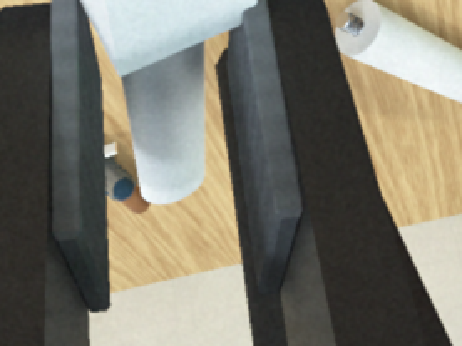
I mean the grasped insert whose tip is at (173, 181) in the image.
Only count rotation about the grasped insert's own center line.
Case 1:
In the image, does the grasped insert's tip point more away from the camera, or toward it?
Away
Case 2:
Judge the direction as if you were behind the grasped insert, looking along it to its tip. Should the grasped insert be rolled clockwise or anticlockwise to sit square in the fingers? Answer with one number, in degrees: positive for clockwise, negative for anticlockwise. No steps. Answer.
21
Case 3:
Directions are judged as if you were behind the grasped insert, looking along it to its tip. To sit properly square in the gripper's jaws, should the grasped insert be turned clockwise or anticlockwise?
Clockwise
